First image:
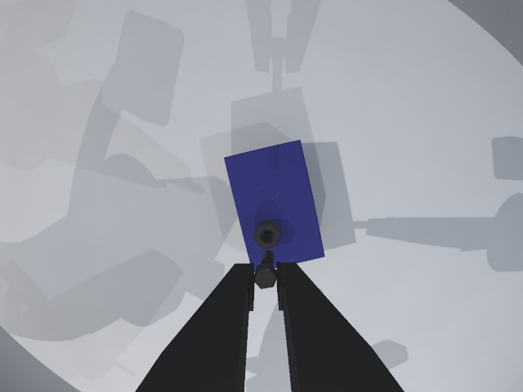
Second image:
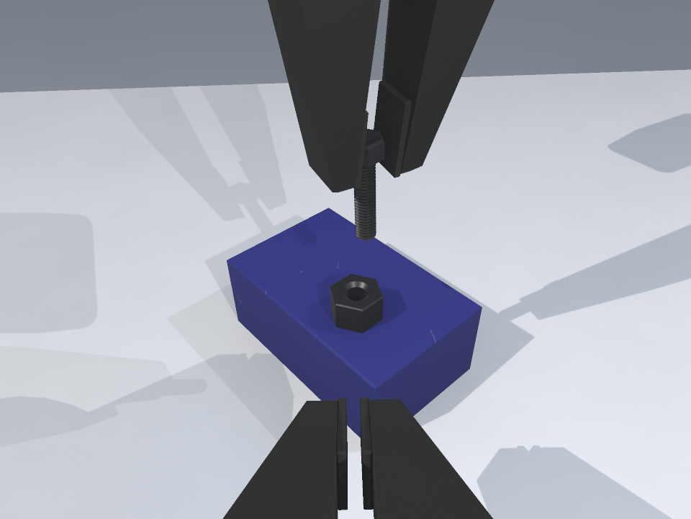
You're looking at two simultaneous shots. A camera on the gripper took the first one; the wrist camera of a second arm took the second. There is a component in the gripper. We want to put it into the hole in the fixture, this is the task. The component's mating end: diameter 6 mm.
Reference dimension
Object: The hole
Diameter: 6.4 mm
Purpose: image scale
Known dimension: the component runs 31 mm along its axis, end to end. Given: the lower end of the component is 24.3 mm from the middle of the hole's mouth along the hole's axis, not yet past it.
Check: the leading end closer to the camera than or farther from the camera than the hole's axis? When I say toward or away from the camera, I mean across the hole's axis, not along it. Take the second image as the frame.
Closer

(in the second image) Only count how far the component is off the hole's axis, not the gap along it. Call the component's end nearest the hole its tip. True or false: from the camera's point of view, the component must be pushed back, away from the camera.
True
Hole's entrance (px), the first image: [267, 236]
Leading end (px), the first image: [268, 254]
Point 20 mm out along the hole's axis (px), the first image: [266, 246]
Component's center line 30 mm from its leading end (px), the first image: [265, 278]
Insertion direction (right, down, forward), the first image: [0.04, -0.12, 0.99]
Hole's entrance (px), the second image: [356, 290]
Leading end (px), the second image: [365, 234]
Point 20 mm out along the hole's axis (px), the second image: [356, 240]
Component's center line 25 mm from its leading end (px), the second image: [364, 157]
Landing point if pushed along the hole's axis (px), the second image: [365, 296]
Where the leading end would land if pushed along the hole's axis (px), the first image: [269, 242]

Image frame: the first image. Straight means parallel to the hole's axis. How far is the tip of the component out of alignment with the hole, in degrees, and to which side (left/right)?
2 degrees, right

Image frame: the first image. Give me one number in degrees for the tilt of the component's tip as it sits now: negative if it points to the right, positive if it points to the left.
-2°
